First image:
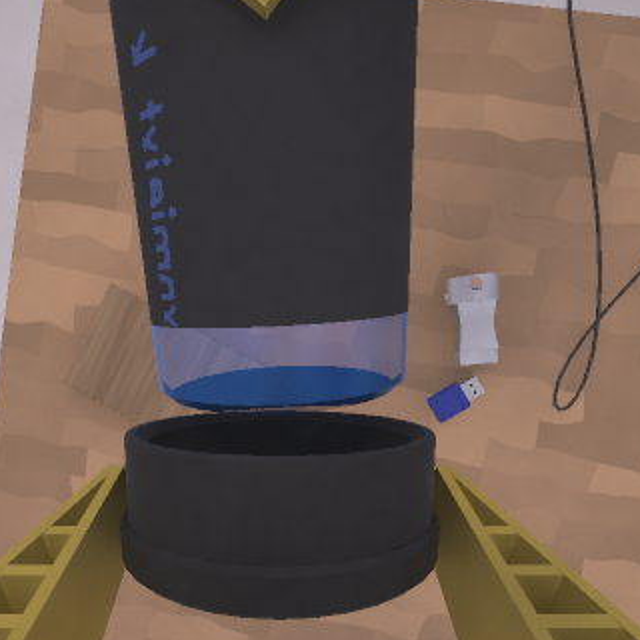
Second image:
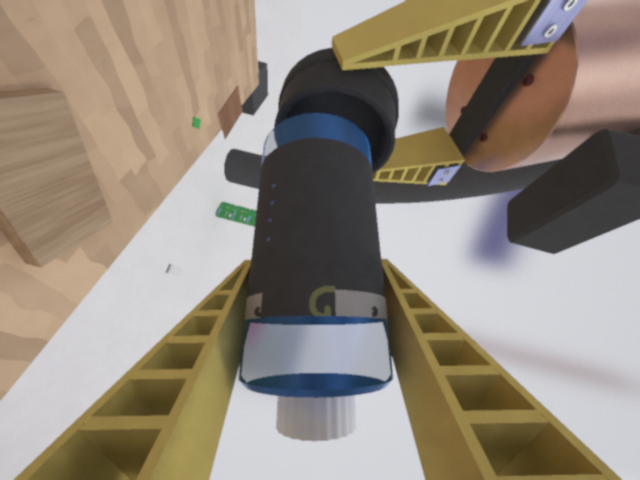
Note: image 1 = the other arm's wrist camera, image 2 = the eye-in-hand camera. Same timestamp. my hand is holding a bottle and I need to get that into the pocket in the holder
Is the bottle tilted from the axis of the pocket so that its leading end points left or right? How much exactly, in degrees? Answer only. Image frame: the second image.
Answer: left, 9°
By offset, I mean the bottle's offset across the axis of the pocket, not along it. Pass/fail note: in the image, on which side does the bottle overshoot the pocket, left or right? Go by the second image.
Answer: Left
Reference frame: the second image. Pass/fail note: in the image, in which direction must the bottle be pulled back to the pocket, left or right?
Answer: Right
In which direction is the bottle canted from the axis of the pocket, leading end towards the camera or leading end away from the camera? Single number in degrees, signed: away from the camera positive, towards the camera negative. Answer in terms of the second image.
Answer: -2
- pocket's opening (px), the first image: [280, 427]
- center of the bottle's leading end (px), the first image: [282, 384]
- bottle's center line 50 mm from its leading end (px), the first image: [268, 107]
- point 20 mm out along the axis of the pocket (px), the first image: [280, 323]
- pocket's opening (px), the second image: [332, 145]
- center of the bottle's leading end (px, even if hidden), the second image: [316, 154]
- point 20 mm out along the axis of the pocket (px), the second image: [327, 177]
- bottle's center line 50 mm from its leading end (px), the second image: [316, 253]
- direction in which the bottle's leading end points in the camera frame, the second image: [0.00, -0.93, 0.38]
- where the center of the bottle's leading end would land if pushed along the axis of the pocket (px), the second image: [319, 142]
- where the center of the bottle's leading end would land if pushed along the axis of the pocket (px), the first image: [282, 422]
